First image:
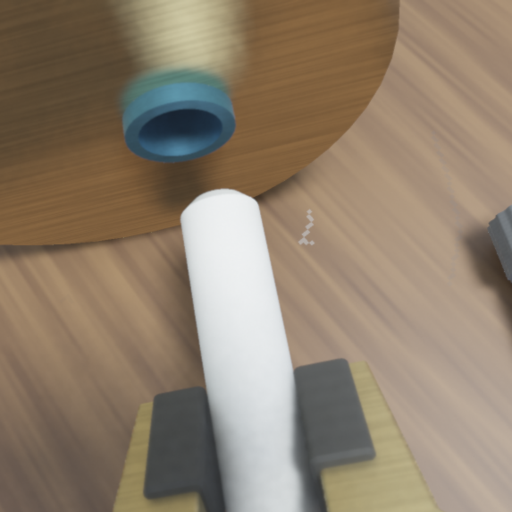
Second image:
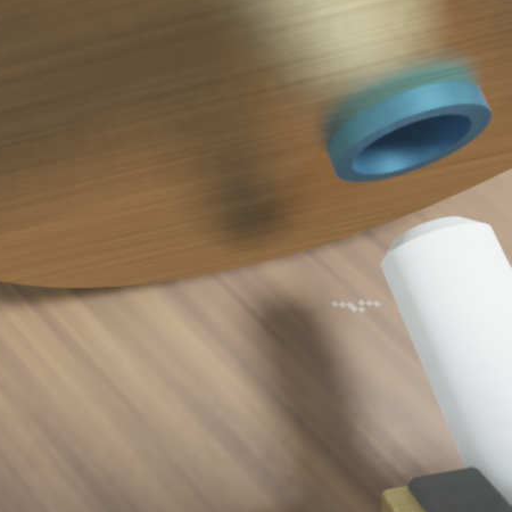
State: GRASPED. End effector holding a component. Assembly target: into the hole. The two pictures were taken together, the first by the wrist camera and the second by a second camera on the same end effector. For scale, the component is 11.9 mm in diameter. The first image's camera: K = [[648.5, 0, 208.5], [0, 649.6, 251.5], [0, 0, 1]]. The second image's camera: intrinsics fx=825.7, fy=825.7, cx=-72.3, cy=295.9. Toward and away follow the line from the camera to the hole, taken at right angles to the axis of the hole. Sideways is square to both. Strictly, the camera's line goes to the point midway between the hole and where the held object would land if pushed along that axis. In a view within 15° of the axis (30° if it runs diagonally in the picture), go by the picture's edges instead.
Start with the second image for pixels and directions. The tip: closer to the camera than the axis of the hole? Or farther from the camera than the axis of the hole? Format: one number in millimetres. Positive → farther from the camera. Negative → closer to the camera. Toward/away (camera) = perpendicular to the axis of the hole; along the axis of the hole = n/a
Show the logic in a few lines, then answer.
The second image: tip at (427, 233), hole at (410, 145)
The first image: tip at (217, 202), hole at (180, 133)
Let g be the gap along the axis, d the offset away from the second image's camera, and s the offset to the right in the second image
s ≈ -1.8 mm
In the second image it looks 10.5 mm out along the axis: 0.93 g + 0.37 d = 10.5
In the first image it looks 3.8 mm across the axis (right is positive): 0.56 d + 0.83 s = 3.8
Solving: g = 7.5 mm, d = 9.5 mm
So: 9.5
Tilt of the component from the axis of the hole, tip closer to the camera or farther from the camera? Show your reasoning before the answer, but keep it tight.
If it were straight, the component would be seen about 73° from end-on
It's seen about 71° from end-on
Its rear end leans 73 - 71 = 2° closer to the camera, so its tip points farther from the camera
So: Farther
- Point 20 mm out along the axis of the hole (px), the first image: (202, 262)
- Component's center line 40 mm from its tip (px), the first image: (267, 476)
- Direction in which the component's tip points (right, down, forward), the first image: [-0.15, -0.90, 0.40]
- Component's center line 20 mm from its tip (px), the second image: (499, 392)
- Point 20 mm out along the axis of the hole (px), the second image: (481, 309)
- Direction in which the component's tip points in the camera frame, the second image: [-0.15, -0.90, 0.40]
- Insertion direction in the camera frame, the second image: [-0.16, -0.92, 0.36]
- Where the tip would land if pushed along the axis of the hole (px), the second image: (404, 178)
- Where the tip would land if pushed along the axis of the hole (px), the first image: (209, 159)
